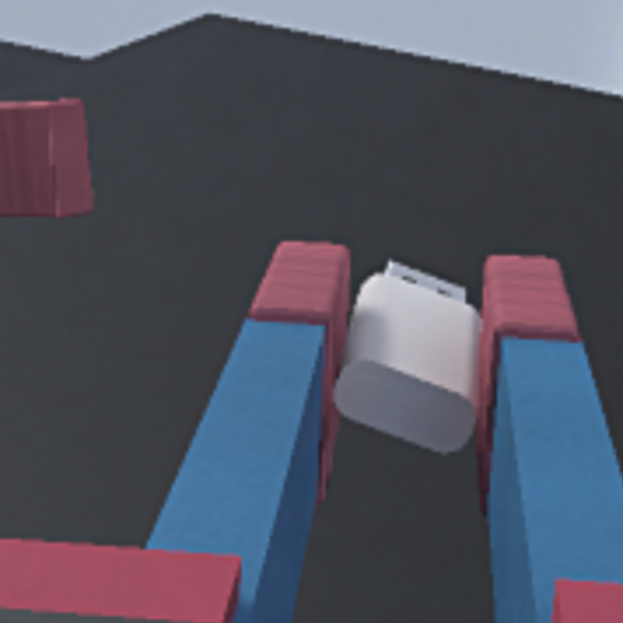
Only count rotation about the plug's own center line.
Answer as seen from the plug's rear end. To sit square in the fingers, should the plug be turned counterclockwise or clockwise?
counterclockwise

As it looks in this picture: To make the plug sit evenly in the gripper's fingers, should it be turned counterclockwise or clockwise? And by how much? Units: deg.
counterclockwise, 17°

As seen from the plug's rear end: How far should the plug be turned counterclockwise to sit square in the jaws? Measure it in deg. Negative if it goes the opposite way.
17
